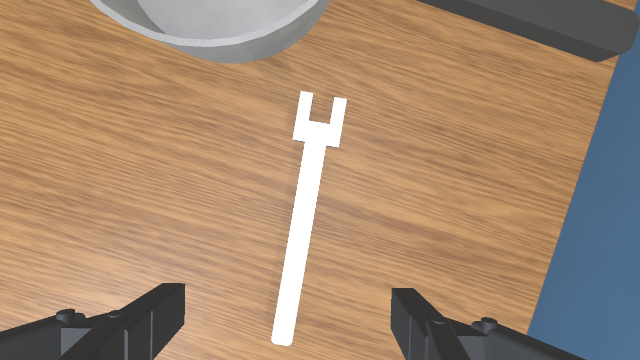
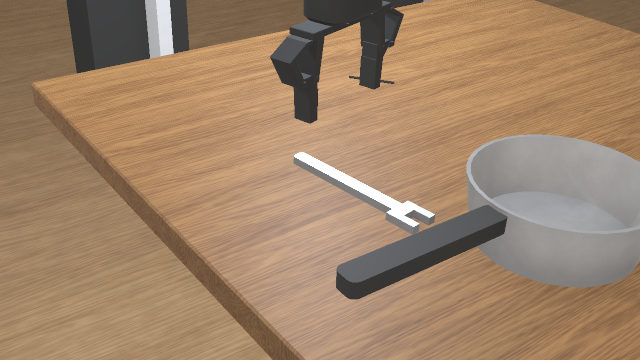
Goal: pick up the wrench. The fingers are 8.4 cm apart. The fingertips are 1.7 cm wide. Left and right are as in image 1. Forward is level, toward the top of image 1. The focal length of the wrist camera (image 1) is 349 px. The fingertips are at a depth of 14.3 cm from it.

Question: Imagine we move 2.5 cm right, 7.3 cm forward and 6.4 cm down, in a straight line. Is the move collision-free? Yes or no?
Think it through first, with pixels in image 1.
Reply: Path of the gripper's tip: [288, 305] to [340, 140]
Height above the table: 8.1 cm to 1.8 cm
Nothing is in the way.
Answer: Yes

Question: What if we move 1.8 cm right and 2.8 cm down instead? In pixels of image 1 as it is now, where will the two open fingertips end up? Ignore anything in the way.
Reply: [242, 282] and [414, 285]
